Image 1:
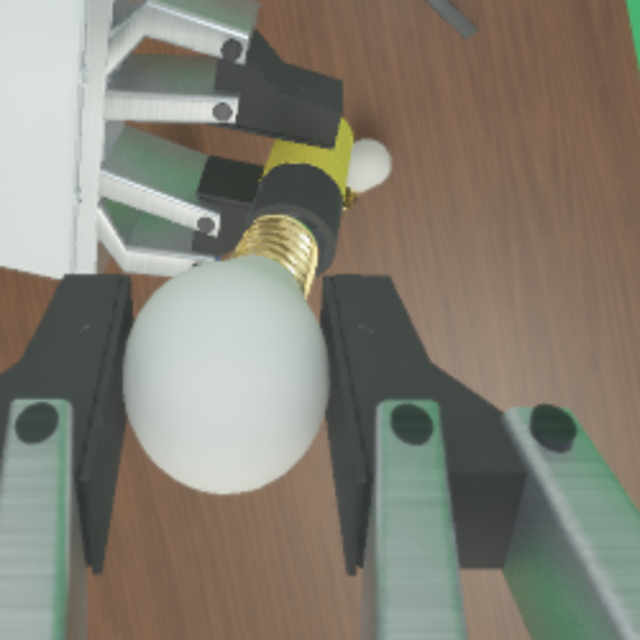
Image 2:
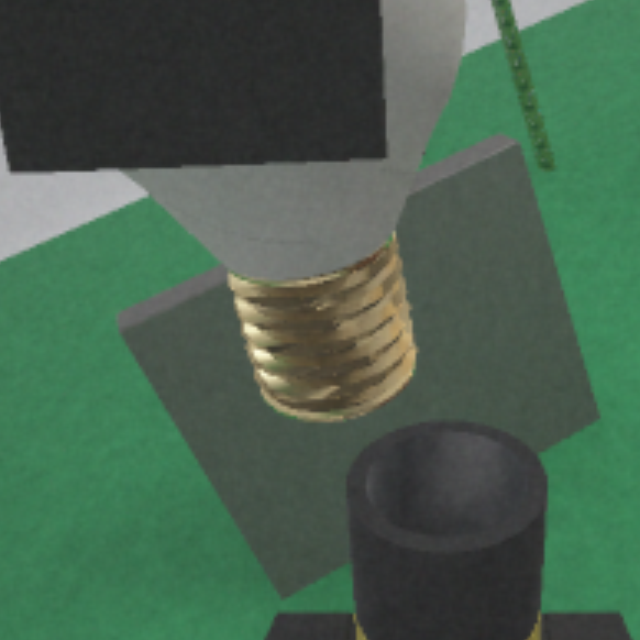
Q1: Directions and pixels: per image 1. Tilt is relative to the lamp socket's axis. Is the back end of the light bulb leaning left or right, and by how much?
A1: Left, 5.4°
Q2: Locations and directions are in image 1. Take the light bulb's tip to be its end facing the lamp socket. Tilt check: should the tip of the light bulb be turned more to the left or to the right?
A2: left
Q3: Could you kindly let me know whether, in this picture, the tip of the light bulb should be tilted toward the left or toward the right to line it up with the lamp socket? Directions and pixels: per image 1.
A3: The tip should be tilted toward the left.
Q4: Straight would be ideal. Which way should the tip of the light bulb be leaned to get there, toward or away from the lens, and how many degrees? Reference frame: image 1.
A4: Toward the lens, 5.8°
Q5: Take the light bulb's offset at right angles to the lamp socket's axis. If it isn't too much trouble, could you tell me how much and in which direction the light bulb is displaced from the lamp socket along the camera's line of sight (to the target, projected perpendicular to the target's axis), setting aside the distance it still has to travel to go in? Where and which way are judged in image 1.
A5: 9.2 mm toward the camera
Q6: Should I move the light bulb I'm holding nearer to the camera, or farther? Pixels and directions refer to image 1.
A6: I should move it farther.
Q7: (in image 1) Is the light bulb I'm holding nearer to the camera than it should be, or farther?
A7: It's nearer than it should be.
